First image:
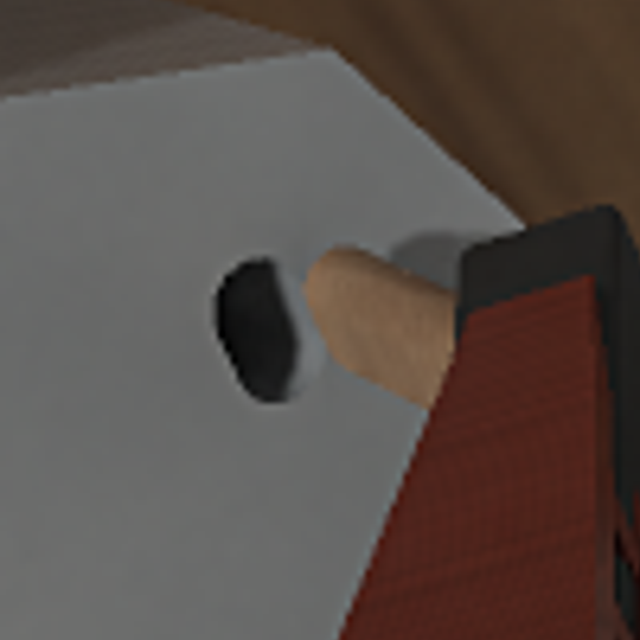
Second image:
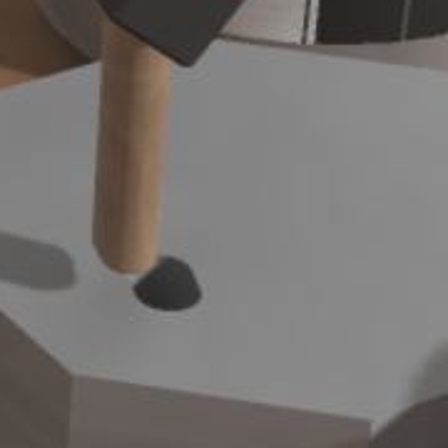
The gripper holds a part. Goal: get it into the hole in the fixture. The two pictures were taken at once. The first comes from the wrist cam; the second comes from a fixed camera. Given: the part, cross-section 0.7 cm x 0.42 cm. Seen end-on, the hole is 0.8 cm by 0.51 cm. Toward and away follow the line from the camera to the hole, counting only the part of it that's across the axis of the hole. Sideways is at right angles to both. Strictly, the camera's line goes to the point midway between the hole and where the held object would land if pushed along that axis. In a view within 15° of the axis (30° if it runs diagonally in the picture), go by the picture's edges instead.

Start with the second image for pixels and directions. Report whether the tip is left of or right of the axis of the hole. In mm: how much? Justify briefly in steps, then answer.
Tip at x=123, y=253, hole at x=163, y=282
Gap along the axis ≈ 2.9 mm
Pushed straight in, it lands at x=120, y=285
Its miss has a component of 42.7 px left
Scale that way ≈ 13.08 px/mm
Offset = 42.7 / 13.08 = 3.3 mm
=> Left, 3.3 mm

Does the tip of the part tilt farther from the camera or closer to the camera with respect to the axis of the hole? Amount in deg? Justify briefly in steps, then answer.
Tip at x=123, y=253
10 mm back along its center line: x=130, y=136
If it were straight, that would be at x=131, y=139
The difference has a component of 3.5 px farther from the camera
At about 6.81 px/mm, that's 3.5 / 6.81 = 0.5 mm
Its back end leans asin(0.5 / 10) = 3° that way, so its tip points closer to the camera
=> Closer, 3 degrees

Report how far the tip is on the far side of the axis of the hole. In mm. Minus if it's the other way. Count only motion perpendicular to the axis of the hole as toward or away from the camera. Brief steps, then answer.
The second image: tip at x=123, y=253, hole at x=163, y=282
The first image: tip at x=348, y=306, hole at x=269, y=331
Let g be the gap along the axis, d the offset away from the second image's camera, and s the offset to the right in the second image
s ≈ -3.3 mm
In the second image it looks 1.9 mm out along the axis: 0.84 g + 0.54 d = 1.9
In the first image it looks -2.7 mm across the axis (down is positive): 0.79 d + 0.61 s = -2.7
Solving: g = 2.8 mm, d = -0.9 mm
=> -0.9
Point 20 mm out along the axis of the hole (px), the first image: x=461, y=414
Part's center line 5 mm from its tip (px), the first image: x=397, y=330
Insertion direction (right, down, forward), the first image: [-0.51, -0.08, 0.85]
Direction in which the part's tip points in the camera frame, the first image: [-0.53, -0.12, 0.84]
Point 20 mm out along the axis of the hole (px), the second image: x=183, y=53
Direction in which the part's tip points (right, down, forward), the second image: [-0.04, 0.85, 0.53]
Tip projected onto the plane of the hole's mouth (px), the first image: x=322, y=296
